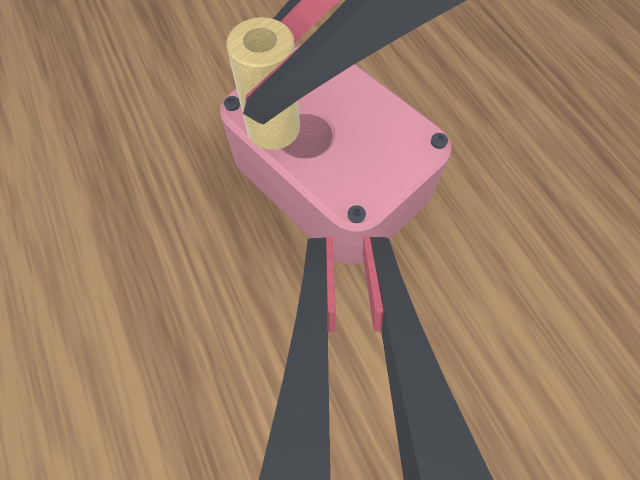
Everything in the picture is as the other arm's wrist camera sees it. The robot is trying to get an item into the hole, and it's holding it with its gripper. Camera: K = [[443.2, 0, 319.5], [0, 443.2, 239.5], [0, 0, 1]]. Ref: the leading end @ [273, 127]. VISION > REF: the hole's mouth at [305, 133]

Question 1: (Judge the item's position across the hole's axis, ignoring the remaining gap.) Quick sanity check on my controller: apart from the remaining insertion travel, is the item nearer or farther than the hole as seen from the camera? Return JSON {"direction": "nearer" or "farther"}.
{"direction": "farther"}
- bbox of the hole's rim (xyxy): [278, 111, 332, 155]
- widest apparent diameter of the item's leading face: 53 px
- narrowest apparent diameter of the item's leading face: 42 px
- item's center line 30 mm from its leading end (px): [260, 43]
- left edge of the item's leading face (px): [246, 130]
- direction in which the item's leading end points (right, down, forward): [0.00, 0.41, 0.91]

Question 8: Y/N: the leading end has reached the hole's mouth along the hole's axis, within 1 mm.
yes
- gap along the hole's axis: 0.0 cm
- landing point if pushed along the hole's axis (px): [273, 128]
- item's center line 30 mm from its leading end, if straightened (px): [260, 43]
